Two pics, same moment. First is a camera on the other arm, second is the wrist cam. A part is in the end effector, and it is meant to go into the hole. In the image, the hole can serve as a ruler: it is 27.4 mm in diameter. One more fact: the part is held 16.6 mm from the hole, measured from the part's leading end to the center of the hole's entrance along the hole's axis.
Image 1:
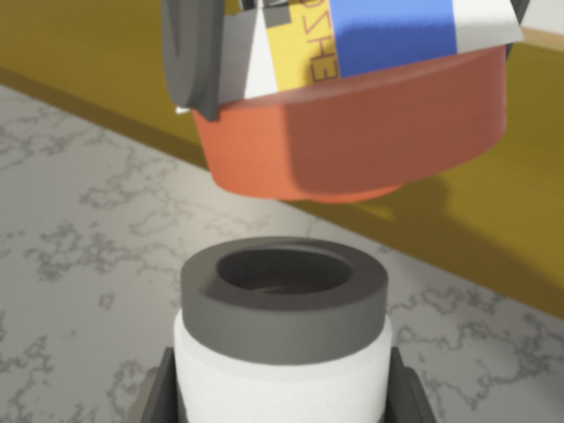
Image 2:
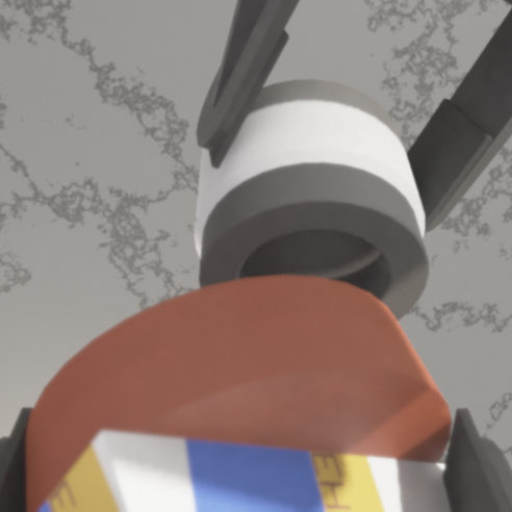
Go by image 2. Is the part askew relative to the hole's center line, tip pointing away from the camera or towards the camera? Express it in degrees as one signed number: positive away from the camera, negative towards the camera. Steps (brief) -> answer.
If it were straight, the part would be seen about 57° from end-on
It's seen about 56° from end-on
Its back end leans 57 - 56 = 1° towards the camera, so its tip points away from the camera
=> 1
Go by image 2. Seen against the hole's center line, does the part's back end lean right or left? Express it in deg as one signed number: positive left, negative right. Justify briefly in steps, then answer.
Tip at x=215, y=366
20 mm back along its center line: x=250, y=484
If it were straight, that would be at x=209, y=493
The difference has a component of 40.9 px right
At about 7.25 px/mm, that's 40.9 / 7.25 = 5.6 mm
Its back end leans asin(5.6 / 20) = 16° that way, so its tip points left
=> -16
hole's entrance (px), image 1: x=284, y=265
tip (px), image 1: x=353, y=179
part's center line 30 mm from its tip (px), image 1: x=330, y=31
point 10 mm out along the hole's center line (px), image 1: x=285, y=217
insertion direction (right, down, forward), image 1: [-0.02, 0.97, 0.23]
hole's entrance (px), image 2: x=313, y=284
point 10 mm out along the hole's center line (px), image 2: x=317, y=329
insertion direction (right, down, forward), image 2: [0.00, -0.67, 0.74]
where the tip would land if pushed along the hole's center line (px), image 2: x=218, y=287
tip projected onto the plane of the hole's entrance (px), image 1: x=349, y=252
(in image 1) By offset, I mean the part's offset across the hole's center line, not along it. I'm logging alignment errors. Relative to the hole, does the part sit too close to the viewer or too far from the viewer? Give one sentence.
It sits too far from the viewer.
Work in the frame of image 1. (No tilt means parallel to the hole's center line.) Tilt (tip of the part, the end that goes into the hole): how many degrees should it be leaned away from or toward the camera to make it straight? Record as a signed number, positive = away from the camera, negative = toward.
-11°
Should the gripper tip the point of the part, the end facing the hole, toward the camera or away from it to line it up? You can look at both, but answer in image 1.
Toward the camera
